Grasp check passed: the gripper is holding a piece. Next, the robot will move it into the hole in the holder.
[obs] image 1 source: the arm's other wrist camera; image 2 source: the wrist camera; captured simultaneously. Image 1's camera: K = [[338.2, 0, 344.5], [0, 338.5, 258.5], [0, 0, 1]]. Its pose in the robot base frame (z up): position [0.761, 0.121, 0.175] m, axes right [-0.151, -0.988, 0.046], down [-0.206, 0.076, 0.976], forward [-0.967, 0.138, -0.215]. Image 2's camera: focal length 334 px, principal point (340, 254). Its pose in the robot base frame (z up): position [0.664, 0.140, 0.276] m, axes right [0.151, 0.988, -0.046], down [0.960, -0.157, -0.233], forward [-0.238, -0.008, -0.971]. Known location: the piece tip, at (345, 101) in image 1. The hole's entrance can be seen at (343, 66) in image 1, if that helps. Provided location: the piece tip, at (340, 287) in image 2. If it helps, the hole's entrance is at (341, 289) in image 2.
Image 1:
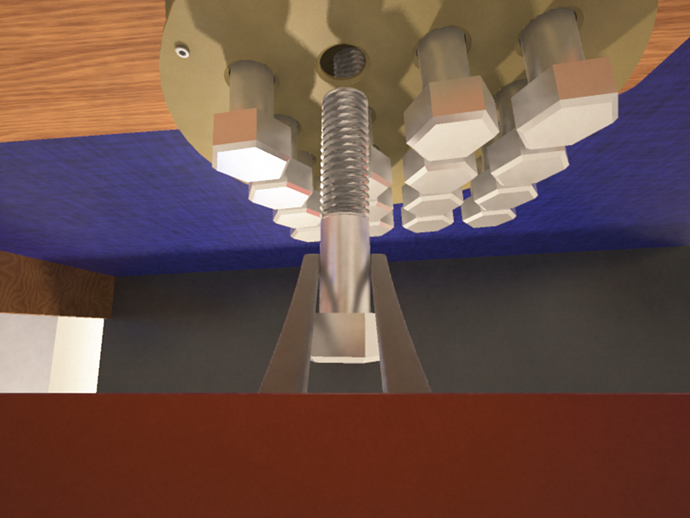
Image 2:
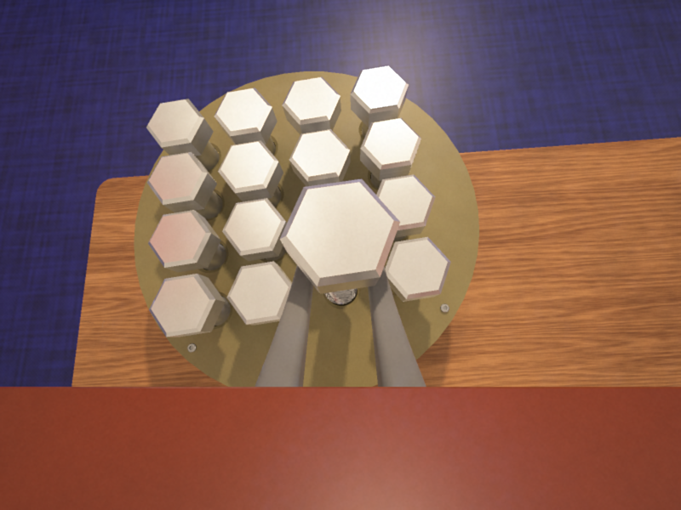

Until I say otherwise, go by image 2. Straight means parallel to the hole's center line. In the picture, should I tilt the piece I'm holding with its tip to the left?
No
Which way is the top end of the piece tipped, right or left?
It's tipped right.
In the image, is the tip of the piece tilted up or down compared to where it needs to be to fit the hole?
down
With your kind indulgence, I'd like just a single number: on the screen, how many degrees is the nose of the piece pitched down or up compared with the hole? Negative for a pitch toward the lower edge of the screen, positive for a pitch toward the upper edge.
-2°
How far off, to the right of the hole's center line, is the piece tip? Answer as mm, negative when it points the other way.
0.0
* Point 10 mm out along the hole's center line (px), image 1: (344, 85)
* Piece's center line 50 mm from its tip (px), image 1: (345, 213)
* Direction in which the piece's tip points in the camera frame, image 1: [0.00, -0.98, 0.19]
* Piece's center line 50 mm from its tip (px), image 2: (340, 269)
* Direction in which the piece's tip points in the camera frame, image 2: [0.00, 0.26, 0.97]
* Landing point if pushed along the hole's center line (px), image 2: (341, 291)
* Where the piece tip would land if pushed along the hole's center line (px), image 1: (343, 64)
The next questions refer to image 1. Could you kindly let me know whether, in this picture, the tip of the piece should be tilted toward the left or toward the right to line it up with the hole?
The tip should be tilted toward the left.
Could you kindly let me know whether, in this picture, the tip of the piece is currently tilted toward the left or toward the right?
The tip is tilted toward the right.
